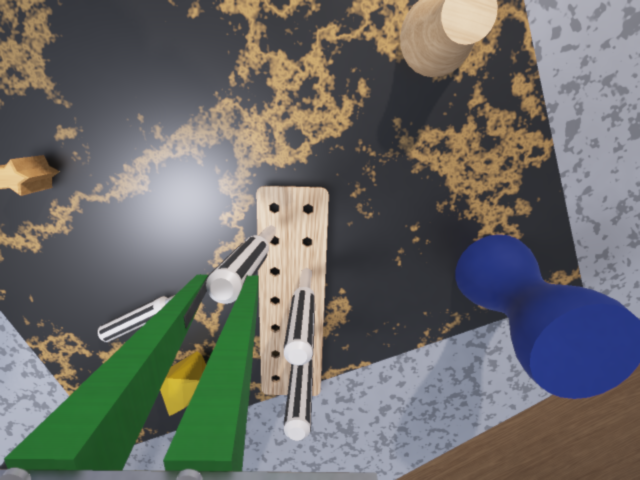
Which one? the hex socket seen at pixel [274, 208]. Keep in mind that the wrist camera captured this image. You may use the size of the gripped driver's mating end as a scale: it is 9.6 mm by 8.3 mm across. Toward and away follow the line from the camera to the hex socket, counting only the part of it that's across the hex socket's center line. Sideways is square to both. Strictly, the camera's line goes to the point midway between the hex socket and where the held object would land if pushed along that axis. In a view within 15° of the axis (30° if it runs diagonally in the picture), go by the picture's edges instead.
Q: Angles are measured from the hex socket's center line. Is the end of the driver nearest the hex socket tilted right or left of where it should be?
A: right
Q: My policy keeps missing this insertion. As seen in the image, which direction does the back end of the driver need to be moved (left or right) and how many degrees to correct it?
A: Right, 4 degrees
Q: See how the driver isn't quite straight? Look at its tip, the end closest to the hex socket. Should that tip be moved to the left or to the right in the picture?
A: Left
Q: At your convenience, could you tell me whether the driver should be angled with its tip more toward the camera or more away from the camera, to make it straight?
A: Toward
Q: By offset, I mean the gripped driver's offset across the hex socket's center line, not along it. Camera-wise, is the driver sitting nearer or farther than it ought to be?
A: farther
